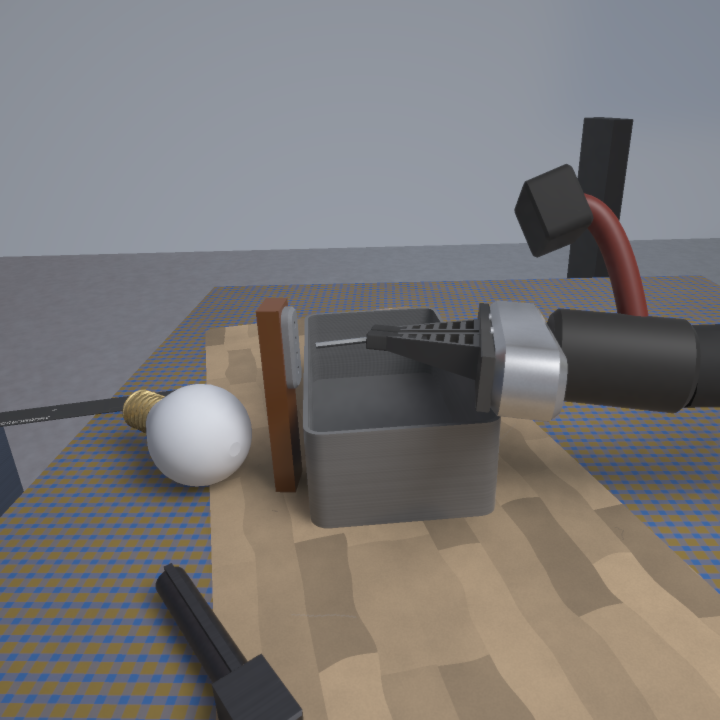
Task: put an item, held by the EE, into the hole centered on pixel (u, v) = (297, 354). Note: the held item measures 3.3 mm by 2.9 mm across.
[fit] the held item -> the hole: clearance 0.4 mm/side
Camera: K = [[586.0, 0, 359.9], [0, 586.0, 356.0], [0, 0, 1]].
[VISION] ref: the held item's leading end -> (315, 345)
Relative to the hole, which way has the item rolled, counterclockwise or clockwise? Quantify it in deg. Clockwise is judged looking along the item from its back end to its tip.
Hard to tell from this view: somewhere between 48° clockwise and 26° counterclockwise. A closer look or another angle would help.

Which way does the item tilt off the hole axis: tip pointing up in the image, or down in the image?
down

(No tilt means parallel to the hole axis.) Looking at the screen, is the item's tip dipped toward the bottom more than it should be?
Yes

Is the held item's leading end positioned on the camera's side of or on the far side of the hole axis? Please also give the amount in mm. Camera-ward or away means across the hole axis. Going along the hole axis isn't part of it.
Hard to tell from this view: probably between 5 mm to the camera's side and 7 mm to the far side. A closer look or another angle would help.

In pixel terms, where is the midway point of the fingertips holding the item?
(370, 336)

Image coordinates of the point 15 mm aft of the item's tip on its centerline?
(343, 342)

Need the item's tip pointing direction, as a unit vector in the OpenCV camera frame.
[-0.99, 0.11, 0.01]

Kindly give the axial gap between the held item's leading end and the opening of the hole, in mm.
10

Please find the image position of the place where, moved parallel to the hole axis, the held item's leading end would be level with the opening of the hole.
(296, 345)

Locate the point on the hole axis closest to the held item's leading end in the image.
(316, 355)
